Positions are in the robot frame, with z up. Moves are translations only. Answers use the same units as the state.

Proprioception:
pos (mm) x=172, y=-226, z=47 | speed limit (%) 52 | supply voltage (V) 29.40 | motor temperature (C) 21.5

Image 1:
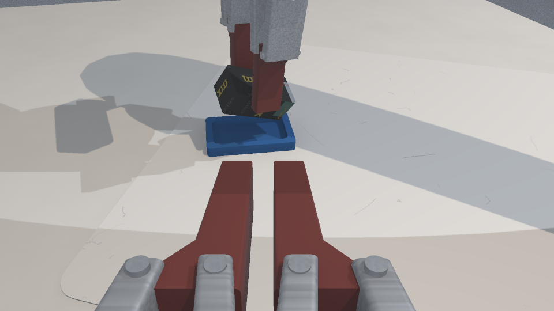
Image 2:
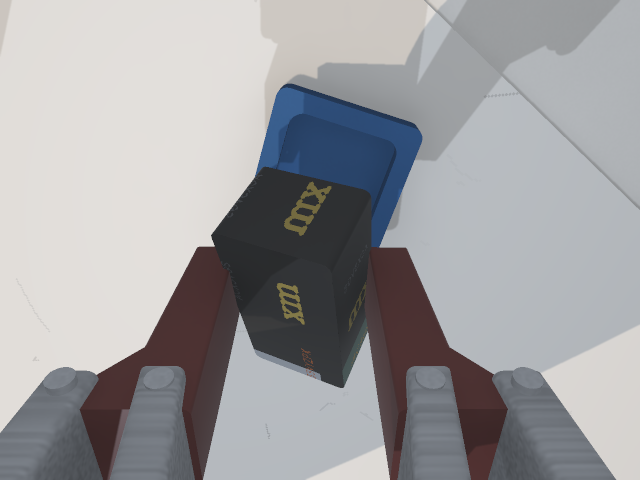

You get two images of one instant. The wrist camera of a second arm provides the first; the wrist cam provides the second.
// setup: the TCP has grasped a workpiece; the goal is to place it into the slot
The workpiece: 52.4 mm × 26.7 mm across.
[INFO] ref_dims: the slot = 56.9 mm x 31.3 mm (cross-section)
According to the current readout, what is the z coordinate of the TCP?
47
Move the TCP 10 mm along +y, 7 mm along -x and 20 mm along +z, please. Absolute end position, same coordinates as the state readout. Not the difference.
x=165, y=-216, z=67
